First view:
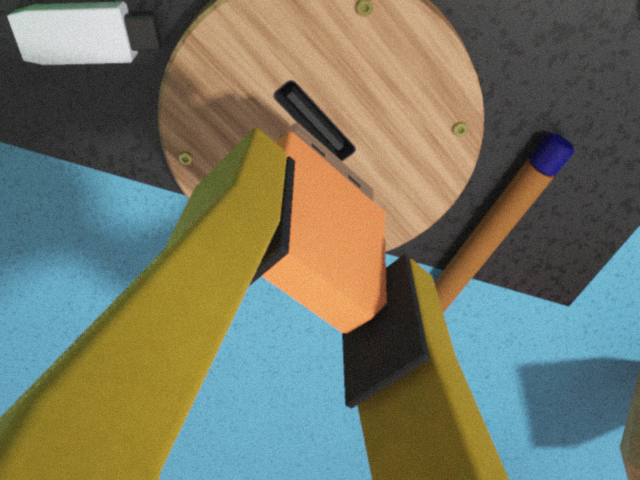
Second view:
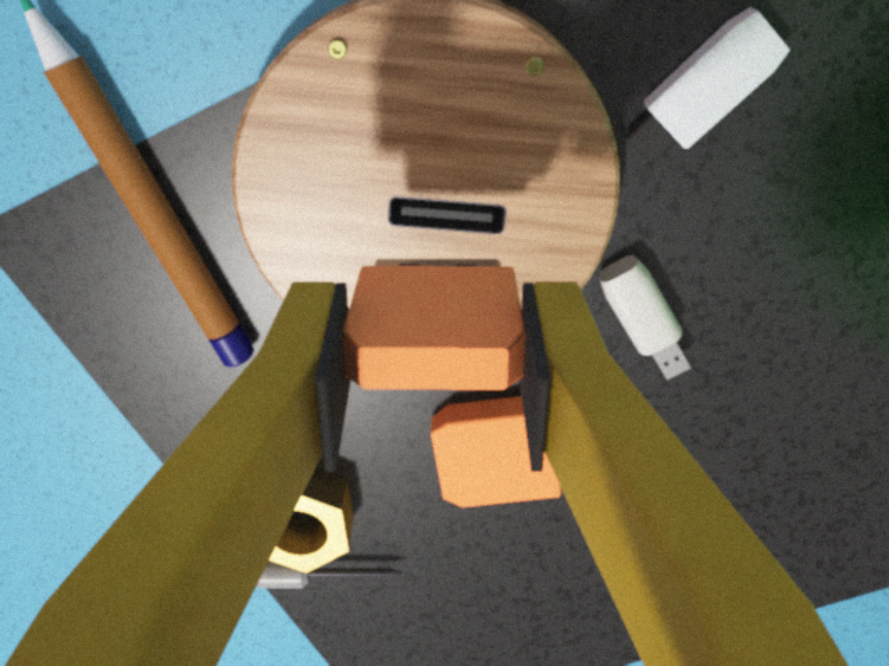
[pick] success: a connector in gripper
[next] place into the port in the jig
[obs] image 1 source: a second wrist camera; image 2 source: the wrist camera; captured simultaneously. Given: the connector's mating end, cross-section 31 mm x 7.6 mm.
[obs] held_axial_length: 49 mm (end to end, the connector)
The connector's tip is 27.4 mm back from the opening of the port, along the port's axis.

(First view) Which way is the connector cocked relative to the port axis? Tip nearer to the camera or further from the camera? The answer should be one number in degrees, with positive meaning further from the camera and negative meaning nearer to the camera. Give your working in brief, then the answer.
Tip at [327, 164]
30 mm back along its center line: [319, 235]
If it were straight, that would be at [324, 230]
The difference has a component of 5.0 px further from the camera
At about 3.31 px/mm, that's 5.0 / 3.31 = 1.5 mm
Its tail end leans asin(1.5 / 30) = 3° that way, so its tip points nearer to the camera
Final answer: -3

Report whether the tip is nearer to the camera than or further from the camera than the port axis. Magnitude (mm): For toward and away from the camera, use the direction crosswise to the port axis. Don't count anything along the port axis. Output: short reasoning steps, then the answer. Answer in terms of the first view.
The first view: tip at [327, 164], port at [315, 123]
The second view: tip at [438, 272], port at [447, 215]
Let g be the gap along the axis, d the offset away from the first view's camera, and s the offset to the right in the first view
s ≈ 4.3 mm
In the first view it looks 11.0 mm out along the axis: 0.46 g + 0.89 d - 0.02 s = 11.0
In the second view it looks 14.0 mm out along the axis: 0.37 g - 0.7 d + 0.62 s = 14.0
Solving: g = 27.4 mm, d = -1.7 mm
Final answer: 1.7 mm nearer

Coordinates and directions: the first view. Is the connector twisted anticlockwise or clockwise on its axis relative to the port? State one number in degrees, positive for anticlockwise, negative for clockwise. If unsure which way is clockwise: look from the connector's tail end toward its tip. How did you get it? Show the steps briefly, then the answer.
Across its tip, its midline runs from [286, 129] to [365, 197]
Matched to the port, that would run from [289, 126] to [362, 199]
So it's rolled about 5° anticlockwise
Final answer: 5
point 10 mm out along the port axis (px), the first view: [314, 138]
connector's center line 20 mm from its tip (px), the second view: [436, 306]
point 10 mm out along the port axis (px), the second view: [446, 229]
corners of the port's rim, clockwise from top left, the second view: [390, 197], [505, 206], [502, 233], [388, 224]
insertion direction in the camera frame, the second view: [0.01, -0.50, 0.87]
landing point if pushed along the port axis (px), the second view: [439, 229]
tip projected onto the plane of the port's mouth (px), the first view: [329, 119]
